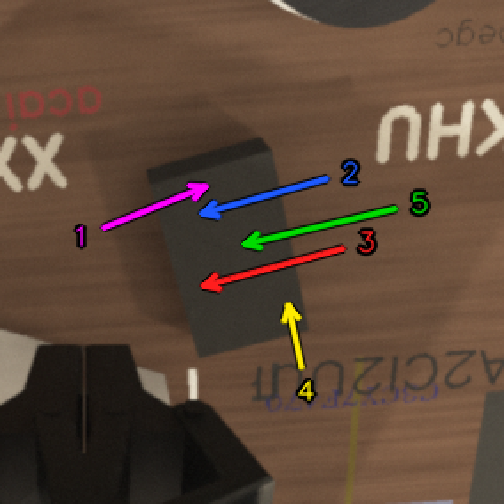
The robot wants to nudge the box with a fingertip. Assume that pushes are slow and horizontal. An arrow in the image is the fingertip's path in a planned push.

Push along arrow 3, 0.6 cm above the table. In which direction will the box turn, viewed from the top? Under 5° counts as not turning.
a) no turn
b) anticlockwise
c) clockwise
c
